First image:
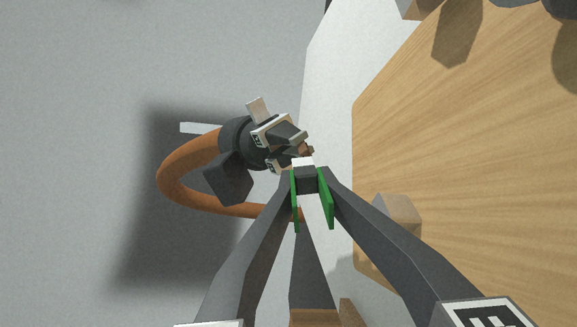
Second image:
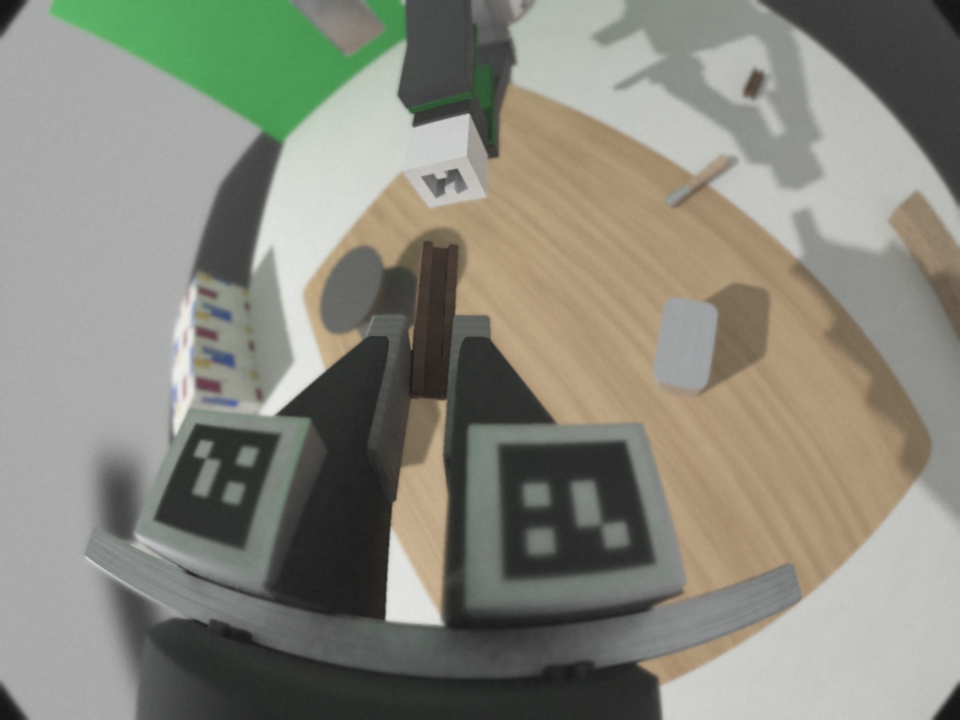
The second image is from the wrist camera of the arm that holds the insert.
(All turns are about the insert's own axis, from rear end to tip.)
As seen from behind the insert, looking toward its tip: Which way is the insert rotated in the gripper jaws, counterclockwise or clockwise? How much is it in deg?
14° clockwise

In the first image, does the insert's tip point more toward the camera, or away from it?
toward

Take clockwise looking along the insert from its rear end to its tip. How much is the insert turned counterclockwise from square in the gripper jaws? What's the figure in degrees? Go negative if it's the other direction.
-14

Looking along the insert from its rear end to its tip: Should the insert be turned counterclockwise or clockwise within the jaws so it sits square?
counterclockwise
